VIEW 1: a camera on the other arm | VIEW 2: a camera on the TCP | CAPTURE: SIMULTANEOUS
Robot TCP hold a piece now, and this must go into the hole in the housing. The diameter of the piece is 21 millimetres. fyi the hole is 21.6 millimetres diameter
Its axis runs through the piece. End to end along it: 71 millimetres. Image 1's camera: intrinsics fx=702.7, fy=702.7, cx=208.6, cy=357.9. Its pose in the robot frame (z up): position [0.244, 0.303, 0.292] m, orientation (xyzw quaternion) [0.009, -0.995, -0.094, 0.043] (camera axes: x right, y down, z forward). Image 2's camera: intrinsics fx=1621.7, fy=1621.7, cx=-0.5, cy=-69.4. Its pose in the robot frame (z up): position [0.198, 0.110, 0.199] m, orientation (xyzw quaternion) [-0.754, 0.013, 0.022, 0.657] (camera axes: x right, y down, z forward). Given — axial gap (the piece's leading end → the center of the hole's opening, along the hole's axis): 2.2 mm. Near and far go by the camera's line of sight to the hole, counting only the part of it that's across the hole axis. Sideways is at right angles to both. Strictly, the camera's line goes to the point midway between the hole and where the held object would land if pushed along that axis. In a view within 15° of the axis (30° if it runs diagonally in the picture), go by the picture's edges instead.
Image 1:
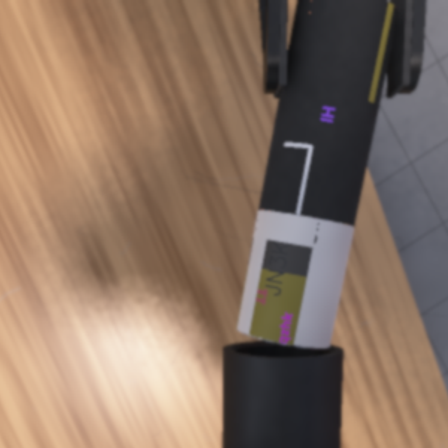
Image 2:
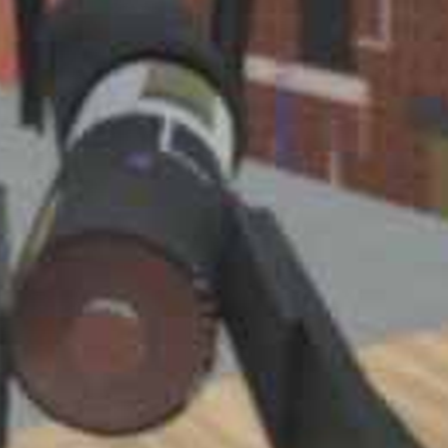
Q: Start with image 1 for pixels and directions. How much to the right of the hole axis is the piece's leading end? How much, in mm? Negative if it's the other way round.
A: 0
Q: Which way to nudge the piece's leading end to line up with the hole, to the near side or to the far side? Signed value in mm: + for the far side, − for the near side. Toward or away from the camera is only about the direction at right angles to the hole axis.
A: 0
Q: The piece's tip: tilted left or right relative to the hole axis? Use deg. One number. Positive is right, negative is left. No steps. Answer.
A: -10
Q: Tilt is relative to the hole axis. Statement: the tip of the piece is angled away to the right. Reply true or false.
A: false
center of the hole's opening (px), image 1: (282, 348)
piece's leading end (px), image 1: (282, 338)
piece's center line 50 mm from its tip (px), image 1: (327, 107)
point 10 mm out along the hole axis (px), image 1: (283, 303)
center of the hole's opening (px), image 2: (152, 131)
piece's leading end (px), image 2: (154, 136)
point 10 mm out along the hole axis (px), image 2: (160, 152)
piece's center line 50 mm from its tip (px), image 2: (124, 262)
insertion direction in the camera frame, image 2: [-0.02, -0.16, 0.99]
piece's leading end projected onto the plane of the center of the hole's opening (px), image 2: (153, 132)
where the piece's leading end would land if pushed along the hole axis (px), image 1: (282, 348)
